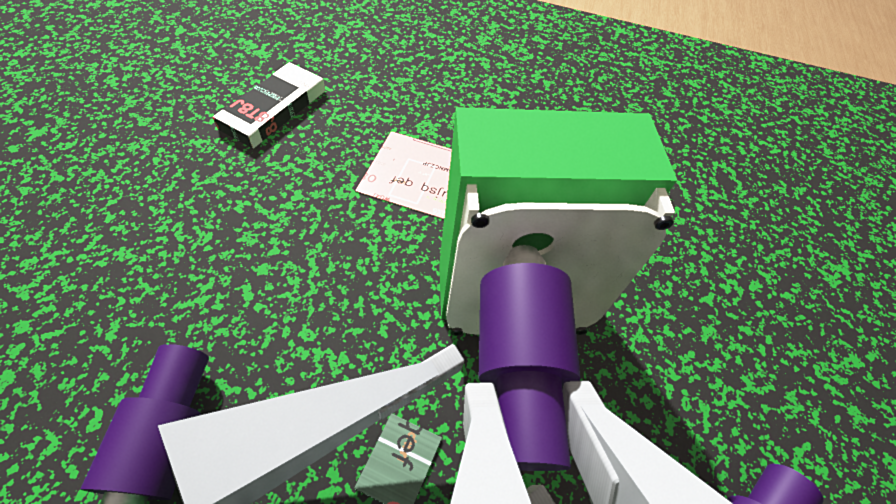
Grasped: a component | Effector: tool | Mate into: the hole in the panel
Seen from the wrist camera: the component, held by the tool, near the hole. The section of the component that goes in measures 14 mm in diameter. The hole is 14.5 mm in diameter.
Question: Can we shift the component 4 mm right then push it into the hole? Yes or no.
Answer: No. Swing the component's back end 6° right, pivoting on its leading end. Then make that move, and push it straight in.

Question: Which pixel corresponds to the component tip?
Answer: [523, 252]

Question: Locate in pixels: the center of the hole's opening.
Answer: [533, 245]

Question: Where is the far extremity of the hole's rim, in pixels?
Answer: [534, 256]

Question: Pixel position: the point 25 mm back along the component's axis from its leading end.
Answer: [526, 322]

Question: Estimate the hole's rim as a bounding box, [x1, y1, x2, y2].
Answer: [511, 232, 554, 256]

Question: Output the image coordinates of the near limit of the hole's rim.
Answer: [531, 233]

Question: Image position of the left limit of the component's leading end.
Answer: [509, 253]

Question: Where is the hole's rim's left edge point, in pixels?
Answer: [511, 248]

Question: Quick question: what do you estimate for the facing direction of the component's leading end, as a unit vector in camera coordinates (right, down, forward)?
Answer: [0.05, -0.86, 0.51]

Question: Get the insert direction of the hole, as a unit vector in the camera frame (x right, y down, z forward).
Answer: [-0.04, -0.84, 0.55]

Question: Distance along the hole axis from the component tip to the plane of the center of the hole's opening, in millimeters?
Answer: 2 mm

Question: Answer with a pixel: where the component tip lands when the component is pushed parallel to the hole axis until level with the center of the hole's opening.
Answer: [523, 247]

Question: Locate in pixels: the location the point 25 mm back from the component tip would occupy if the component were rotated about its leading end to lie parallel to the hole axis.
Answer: [534, 320]
